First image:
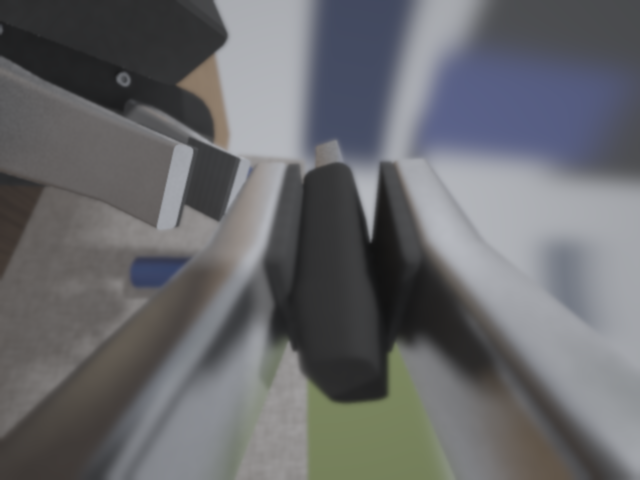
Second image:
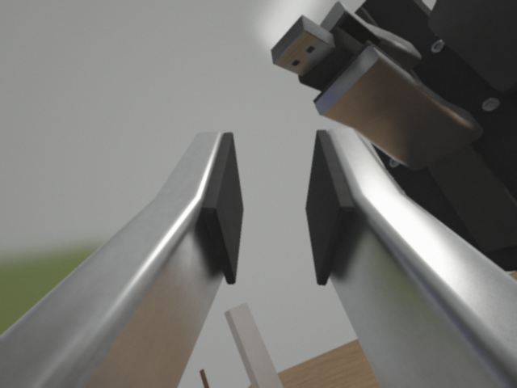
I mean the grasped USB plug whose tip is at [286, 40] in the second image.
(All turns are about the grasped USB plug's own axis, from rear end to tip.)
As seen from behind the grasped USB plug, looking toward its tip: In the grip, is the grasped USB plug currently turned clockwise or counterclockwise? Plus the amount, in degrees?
16° counterclockwise
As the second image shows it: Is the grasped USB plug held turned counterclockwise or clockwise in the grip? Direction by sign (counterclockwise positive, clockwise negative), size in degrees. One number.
-16
